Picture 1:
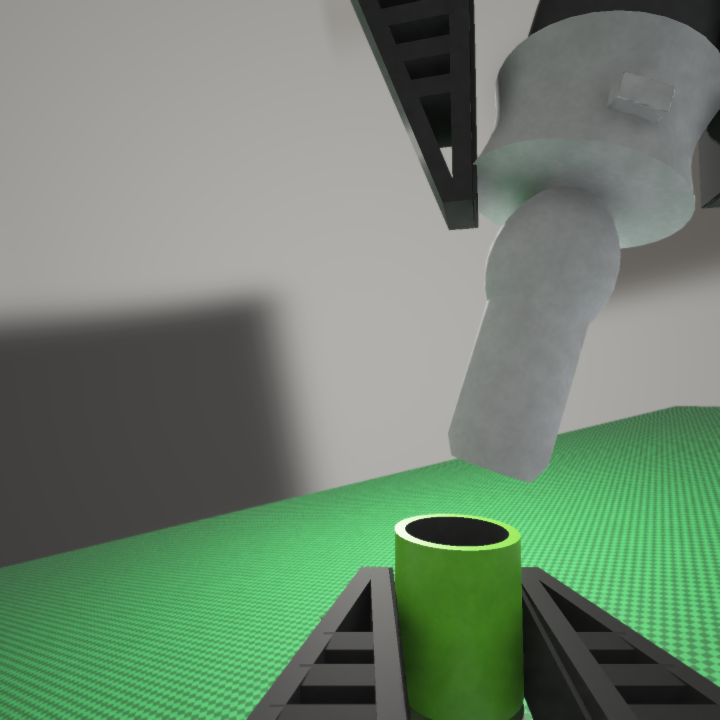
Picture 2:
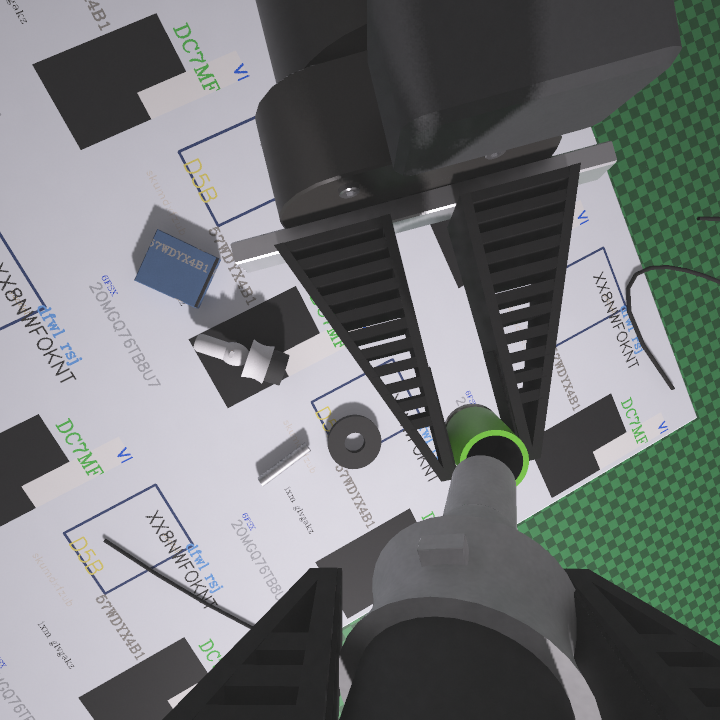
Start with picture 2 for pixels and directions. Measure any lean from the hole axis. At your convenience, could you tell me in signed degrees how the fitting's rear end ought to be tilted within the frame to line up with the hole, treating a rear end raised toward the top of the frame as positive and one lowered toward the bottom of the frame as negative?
+5°
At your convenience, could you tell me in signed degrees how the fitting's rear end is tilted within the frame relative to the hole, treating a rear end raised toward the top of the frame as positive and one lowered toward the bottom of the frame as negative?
-5°
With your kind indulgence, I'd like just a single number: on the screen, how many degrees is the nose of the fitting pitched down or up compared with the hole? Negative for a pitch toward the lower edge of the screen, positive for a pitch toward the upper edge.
+5°
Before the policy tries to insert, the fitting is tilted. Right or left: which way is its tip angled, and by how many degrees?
Right, 17 degrees
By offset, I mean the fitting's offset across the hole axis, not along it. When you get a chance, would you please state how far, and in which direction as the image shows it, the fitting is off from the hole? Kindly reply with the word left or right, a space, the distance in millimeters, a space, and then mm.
left 4.5 mm
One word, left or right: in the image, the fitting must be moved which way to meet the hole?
right
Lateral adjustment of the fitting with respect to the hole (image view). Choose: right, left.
Right
